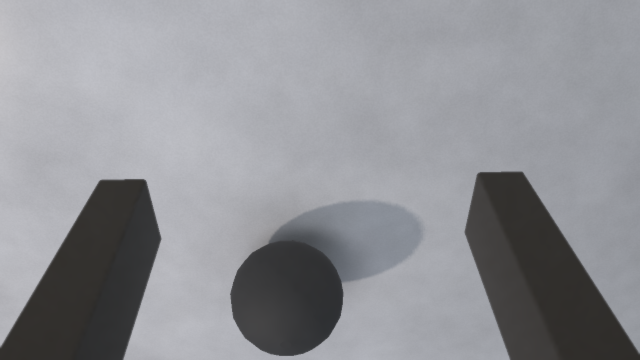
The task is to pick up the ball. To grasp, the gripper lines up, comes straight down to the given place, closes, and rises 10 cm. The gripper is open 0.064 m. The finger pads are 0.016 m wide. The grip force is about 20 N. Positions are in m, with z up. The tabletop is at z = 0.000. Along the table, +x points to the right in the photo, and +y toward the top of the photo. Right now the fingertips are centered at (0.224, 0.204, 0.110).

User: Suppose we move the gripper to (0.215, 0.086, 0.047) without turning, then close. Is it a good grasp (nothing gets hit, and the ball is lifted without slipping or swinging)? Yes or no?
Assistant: No
